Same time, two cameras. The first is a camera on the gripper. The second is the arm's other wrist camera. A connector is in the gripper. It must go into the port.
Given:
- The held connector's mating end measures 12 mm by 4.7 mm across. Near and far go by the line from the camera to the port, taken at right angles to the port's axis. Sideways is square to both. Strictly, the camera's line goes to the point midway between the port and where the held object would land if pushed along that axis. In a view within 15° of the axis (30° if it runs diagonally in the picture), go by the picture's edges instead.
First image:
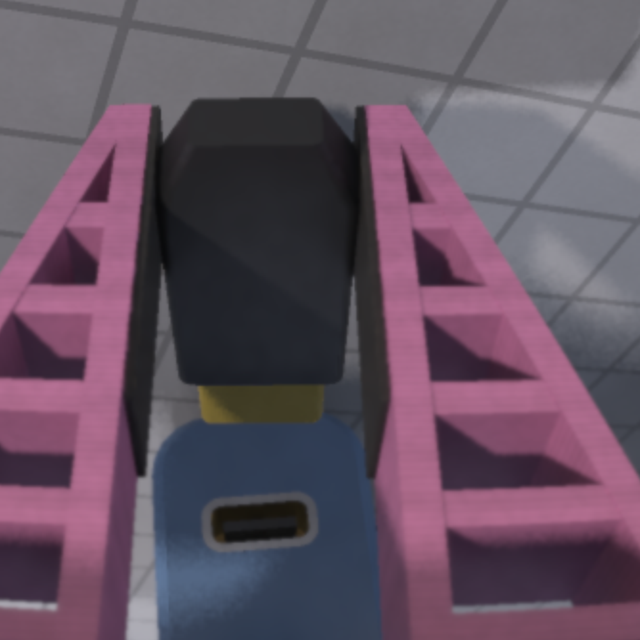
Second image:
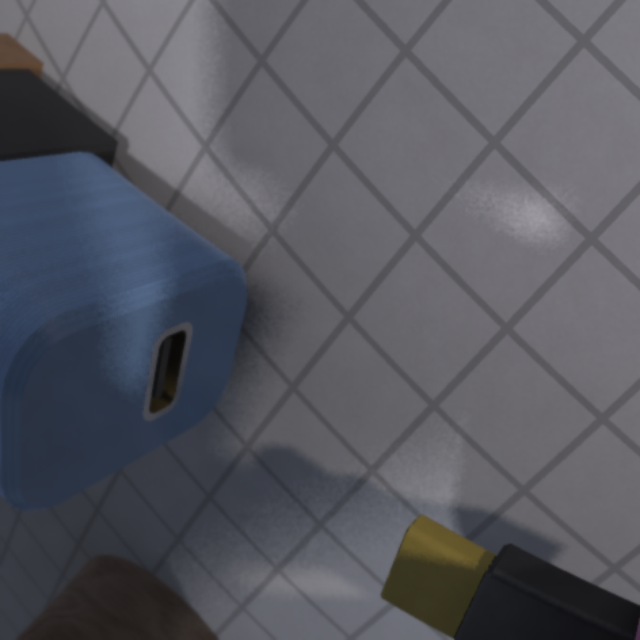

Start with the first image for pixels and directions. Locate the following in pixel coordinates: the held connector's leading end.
[261, 404]
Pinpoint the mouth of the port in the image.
[259, 522]
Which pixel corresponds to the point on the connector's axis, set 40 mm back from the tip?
[255, 134]
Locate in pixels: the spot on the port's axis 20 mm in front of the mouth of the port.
[258, 456]
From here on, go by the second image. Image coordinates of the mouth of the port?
[167, 372]
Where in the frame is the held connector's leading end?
[399, 556]
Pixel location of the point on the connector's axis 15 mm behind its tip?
[516, 619]
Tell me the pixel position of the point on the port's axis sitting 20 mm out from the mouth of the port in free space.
[283, 459]
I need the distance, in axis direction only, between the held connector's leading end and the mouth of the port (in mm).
38.6 mm
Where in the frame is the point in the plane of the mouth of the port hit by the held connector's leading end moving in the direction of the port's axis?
[151, 381]
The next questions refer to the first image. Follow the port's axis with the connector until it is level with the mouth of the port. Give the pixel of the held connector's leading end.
[264, 543]
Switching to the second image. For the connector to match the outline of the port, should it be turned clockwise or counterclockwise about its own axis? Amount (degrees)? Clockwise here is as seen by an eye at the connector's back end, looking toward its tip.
Counterclockwise, 5°
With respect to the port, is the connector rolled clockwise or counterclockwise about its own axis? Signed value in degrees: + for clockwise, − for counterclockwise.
5
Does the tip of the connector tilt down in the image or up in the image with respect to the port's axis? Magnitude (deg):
0°
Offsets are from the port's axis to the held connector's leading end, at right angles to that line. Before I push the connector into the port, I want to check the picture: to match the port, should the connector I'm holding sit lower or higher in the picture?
higher
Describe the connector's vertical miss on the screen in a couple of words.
Too far down
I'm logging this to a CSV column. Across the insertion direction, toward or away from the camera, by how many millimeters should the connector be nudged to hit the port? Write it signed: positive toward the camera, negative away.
-2.0
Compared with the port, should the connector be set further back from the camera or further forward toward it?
Further back
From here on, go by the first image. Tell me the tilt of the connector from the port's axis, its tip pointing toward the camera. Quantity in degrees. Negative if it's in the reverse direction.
0
